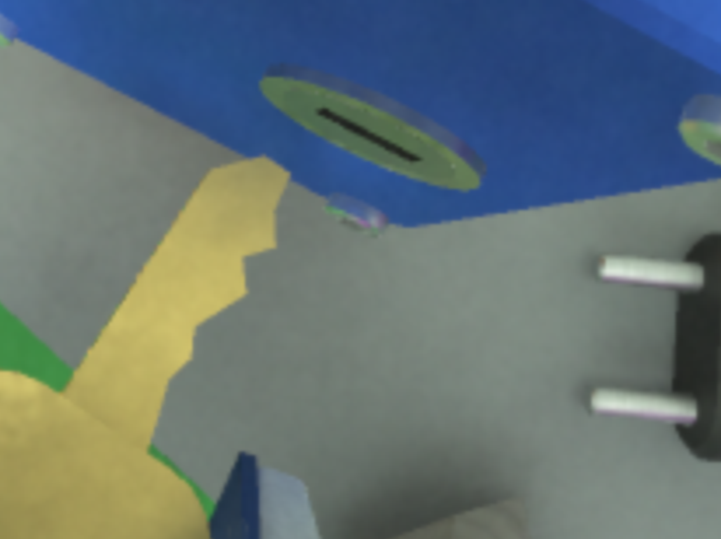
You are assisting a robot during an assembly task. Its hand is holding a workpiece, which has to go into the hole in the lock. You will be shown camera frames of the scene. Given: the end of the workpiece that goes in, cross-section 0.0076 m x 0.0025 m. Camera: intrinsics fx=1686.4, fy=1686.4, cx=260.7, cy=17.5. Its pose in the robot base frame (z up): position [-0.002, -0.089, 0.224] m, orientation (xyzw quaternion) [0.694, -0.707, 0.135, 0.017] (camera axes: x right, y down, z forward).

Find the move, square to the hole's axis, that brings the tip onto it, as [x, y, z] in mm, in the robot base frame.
[-2.3, -4.3, 1.9]
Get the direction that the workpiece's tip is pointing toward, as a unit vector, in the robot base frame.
[0.81, -0.58, 0.00]
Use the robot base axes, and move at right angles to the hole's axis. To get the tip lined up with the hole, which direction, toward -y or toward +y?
-y
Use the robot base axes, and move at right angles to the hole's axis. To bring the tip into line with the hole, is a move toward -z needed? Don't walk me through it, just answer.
no
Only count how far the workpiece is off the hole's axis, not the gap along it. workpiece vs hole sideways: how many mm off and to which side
5.2 mm, left
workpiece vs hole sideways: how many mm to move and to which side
5.2 mm, right
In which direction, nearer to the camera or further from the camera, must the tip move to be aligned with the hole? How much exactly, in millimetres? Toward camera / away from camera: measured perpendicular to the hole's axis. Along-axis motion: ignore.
1.0 mm nearer
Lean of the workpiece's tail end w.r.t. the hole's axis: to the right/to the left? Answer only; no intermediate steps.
left
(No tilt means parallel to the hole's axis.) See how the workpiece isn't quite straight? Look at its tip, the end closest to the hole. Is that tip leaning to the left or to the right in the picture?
Right
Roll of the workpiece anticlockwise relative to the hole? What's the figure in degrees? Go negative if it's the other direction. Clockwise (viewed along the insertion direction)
+3
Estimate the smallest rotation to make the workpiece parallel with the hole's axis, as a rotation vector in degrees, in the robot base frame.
[0, 0, 7]
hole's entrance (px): (368, 134)
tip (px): (274, 166)
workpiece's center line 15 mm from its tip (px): (159, 343)
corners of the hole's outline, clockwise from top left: (314, 111), (324, 106), (424, 158), (411, 162)
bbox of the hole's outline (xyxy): [314, 106, 424, 162]
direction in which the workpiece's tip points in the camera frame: [0.54, -0.80, 0.25]
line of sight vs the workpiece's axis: 79°
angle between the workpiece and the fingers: 68°
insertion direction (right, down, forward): [0.43, -0.87, 0.24]
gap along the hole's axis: 4.9 mm
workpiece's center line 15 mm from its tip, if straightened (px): (182, 357)
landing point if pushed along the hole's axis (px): (302, 106)
